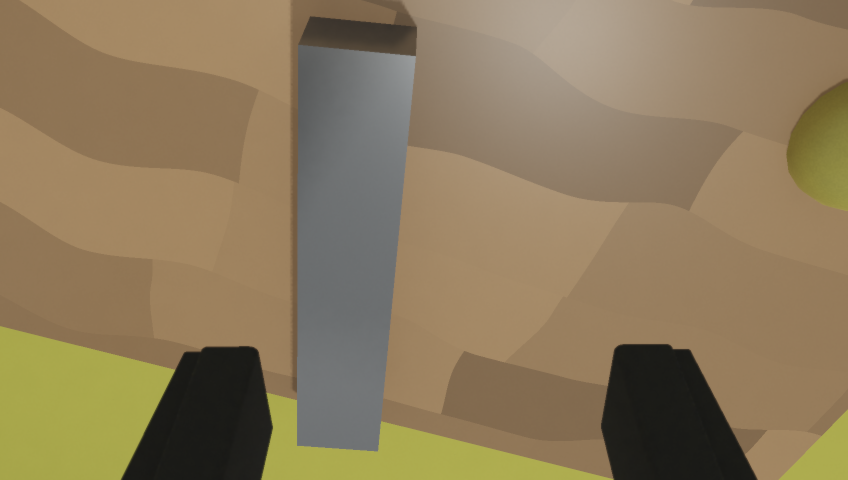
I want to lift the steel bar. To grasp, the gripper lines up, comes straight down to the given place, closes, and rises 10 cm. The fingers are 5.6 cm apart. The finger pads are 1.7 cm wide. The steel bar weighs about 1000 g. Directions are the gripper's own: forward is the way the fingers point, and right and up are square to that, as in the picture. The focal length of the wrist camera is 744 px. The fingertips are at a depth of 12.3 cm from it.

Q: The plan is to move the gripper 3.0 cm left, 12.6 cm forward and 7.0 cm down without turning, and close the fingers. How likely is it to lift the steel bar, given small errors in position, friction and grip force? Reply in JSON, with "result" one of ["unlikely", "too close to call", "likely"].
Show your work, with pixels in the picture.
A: Open fingertips: (274, 271) and (430, 270)
Their height above the table: 1.0 cm
Way in: clear.
The fingers overlap it by 1.5 cm from their tips.
Width at the pads: 3.4 cm
Once gripped, the pads press on it about 5° from head-on.
Weight: about 1000 g
Center of mass: (348, 264), 0.5 cm horizontally from the middle of where it's gripped
The pads can hold that.
Answer: {"result": "likely"}
